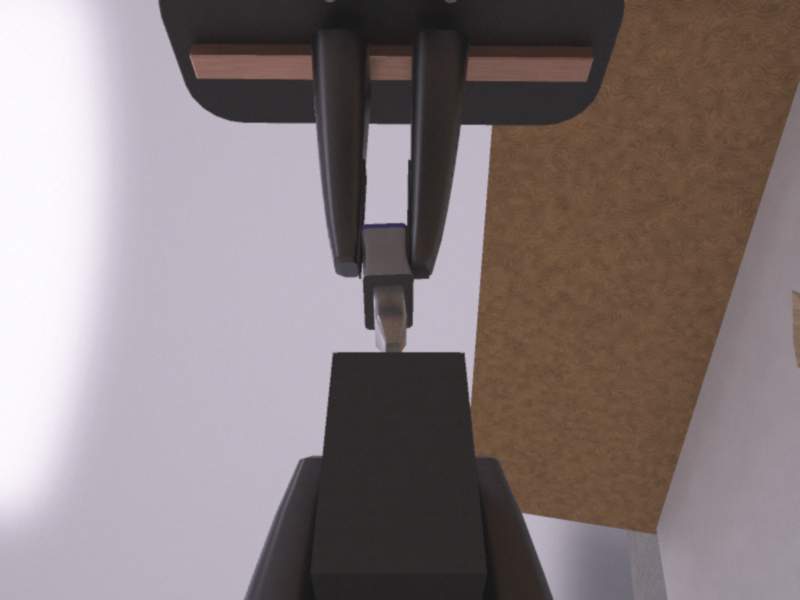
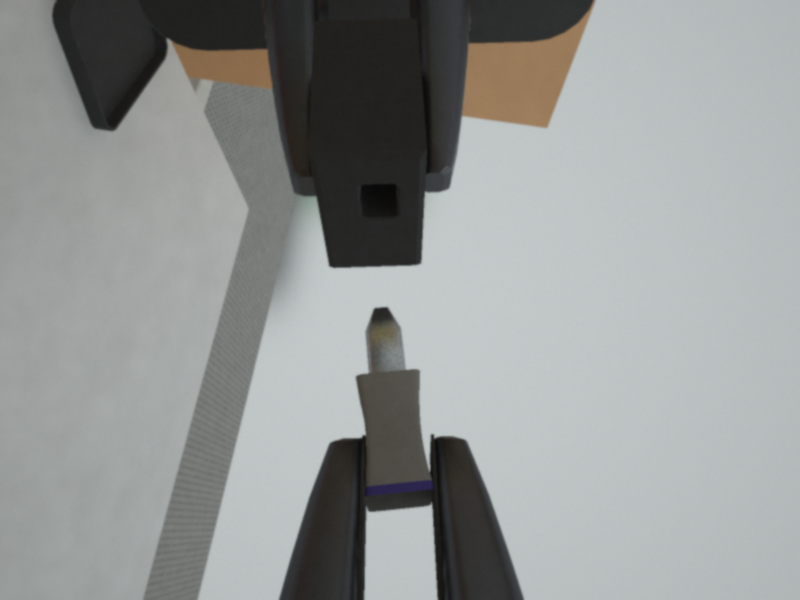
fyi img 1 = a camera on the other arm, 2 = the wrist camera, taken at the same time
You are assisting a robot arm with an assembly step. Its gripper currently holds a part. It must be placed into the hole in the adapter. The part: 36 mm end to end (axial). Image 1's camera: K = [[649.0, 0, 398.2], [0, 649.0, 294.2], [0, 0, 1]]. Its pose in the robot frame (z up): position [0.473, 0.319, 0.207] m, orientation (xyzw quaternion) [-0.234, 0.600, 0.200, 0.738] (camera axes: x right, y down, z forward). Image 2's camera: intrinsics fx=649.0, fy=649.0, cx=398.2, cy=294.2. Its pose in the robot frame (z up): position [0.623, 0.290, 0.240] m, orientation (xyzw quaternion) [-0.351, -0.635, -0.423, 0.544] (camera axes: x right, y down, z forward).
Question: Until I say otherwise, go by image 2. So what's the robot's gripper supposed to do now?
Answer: Swing the part's back end 4 degrees left and 3 degrees toward the camera, pivoting on its tip. Move the part 9 mm toward the camera. Then guide it straight in.
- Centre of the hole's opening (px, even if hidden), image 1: [389, 398]
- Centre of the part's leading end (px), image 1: [392, 350]
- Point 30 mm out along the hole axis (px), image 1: [391, 287]
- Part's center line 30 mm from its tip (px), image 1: [385, 265]
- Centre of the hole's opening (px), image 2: [379, 202]
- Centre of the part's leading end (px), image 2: [381, 311]
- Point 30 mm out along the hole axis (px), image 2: [382, 336]
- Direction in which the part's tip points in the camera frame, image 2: [-0.10, -0.88, 0.45]
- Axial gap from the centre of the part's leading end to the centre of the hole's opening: 20 mm
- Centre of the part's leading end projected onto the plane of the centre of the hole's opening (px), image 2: [379, 229]
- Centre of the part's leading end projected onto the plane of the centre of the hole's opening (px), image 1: [391, 428]
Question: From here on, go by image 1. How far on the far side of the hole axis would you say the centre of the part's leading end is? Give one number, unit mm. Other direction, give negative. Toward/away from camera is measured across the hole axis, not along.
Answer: 9
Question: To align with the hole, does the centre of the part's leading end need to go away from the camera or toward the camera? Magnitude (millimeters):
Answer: Toward, 9 mm
